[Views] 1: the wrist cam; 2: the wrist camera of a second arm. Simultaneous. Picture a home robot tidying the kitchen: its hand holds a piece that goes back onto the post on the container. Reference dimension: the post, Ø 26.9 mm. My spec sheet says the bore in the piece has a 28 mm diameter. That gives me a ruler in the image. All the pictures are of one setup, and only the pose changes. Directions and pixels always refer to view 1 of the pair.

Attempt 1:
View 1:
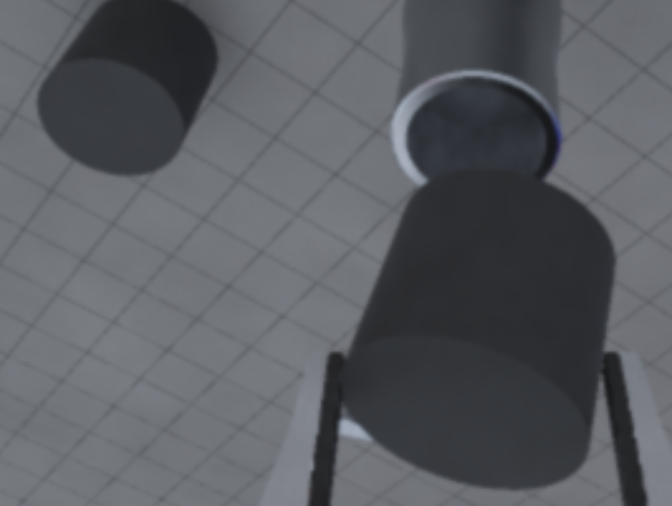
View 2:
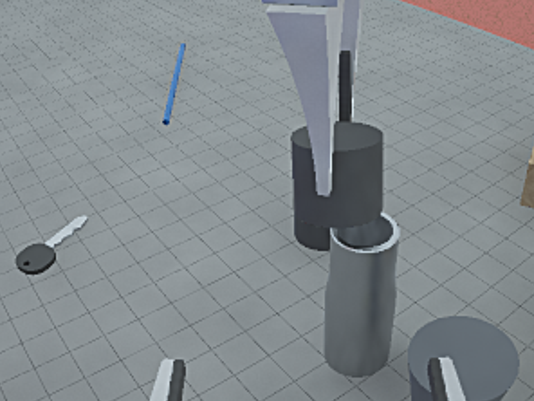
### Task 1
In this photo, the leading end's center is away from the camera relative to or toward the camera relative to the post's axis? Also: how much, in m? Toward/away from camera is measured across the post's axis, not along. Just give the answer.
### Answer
0.0098 m away

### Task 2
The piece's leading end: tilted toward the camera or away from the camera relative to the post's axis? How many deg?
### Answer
4° toward

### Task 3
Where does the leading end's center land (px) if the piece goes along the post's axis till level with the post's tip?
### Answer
[506, 191]

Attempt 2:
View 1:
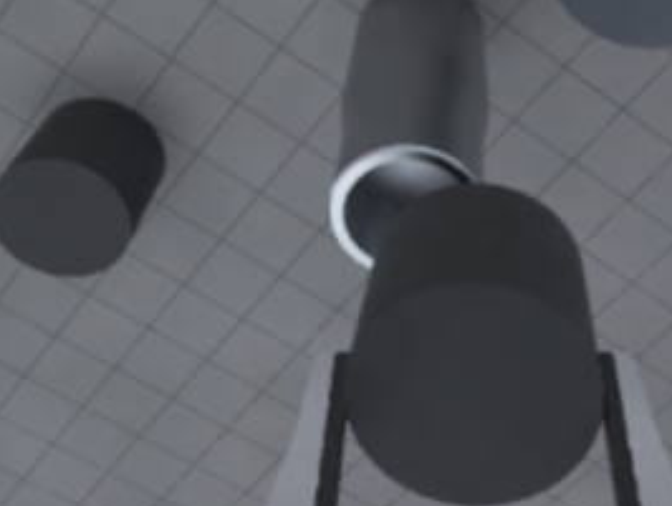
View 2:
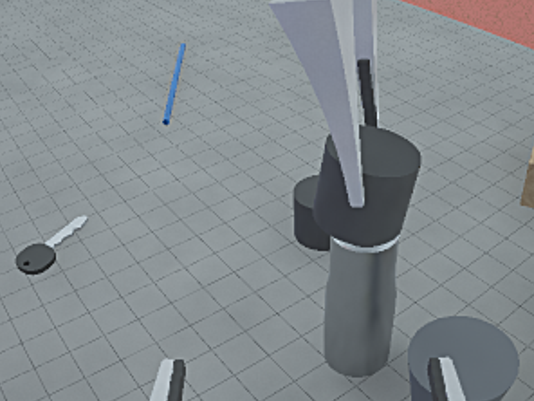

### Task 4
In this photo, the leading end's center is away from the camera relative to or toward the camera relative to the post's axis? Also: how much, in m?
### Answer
0.0015 m away

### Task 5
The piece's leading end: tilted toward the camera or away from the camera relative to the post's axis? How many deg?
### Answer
9° away

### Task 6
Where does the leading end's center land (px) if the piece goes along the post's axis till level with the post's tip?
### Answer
[475, 224]

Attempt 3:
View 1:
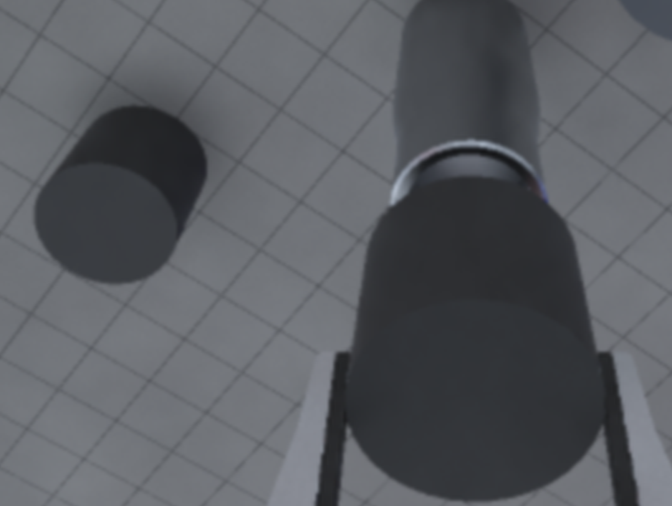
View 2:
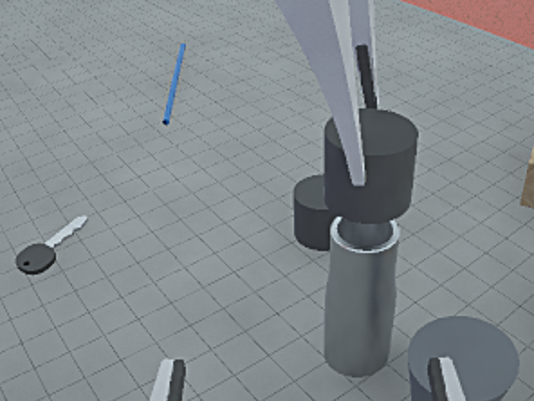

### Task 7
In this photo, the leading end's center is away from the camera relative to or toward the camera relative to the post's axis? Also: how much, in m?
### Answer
0.0000 m

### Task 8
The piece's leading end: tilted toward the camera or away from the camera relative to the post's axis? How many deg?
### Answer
0°

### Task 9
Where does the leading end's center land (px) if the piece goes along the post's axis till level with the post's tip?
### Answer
[469, 212]

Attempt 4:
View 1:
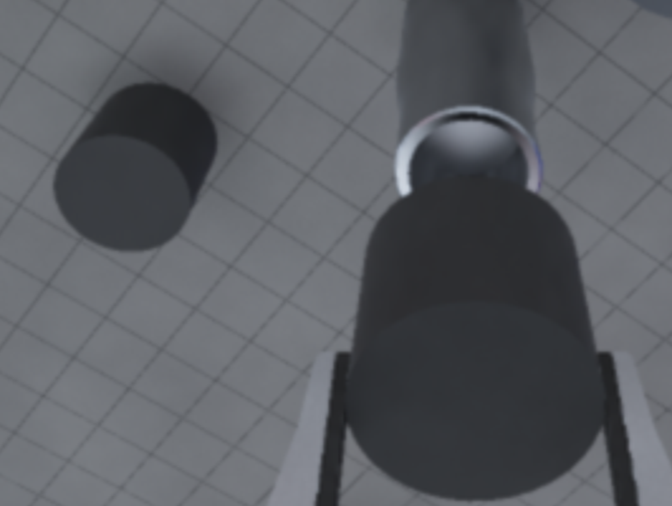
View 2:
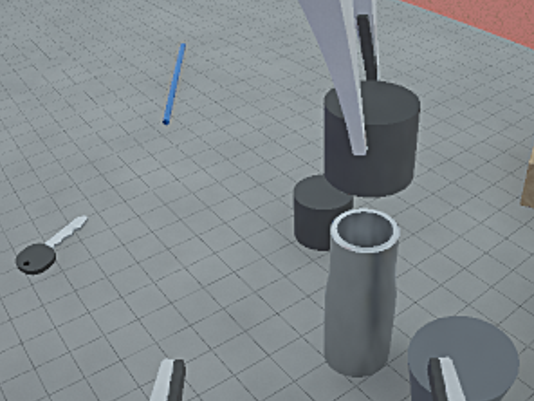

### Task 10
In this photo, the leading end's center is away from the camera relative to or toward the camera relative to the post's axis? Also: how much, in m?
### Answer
0.0000 m

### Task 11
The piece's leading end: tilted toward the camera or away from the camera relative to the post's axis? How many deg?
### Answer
0°

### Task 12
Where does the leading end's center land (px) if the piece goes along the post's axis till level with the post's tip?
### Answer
[468, 174]

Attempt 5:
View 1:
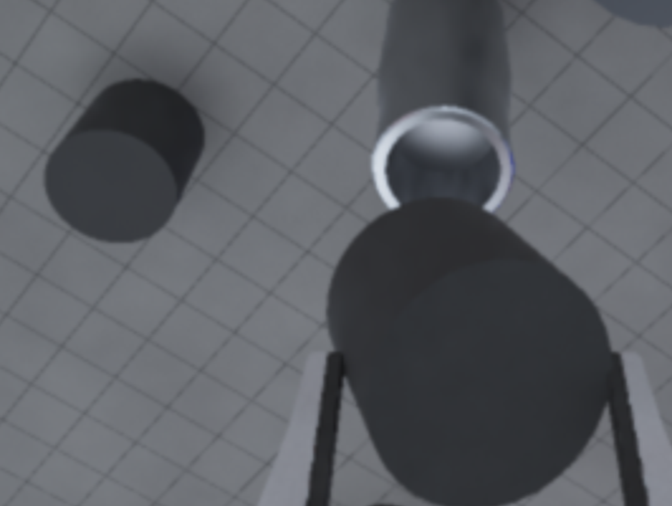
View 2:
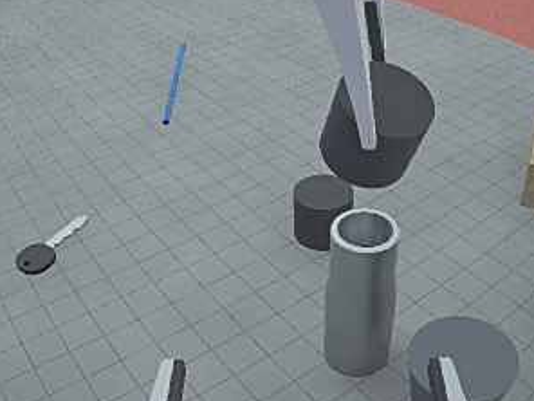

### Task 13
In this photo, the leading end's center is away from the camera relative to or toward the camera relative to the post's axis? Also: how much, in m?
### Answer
0.0022 m away

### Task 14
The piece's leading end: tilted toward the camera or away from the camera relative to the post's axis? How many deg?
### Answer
17° away

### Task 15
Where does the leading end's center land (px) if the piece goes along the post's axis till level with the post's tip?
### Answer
[434, 181]

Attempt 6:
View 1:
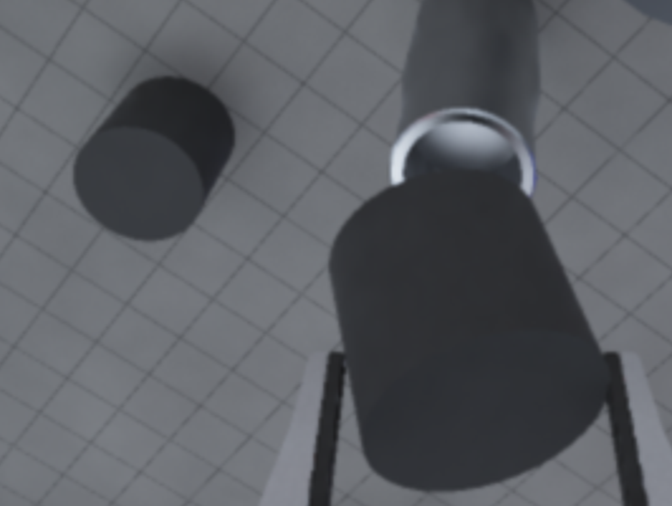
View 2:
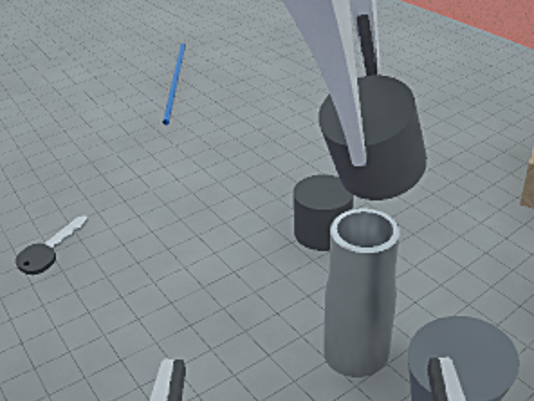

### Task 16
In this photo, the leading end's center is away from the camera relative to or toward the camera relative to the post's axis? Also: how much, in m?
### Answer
0.0043 m toward

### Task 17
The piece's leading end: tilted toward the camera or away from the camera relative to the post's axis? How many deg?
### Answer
10° toward

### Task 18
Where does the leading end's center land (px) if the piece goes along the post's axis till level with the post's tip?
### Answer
[448, 153]
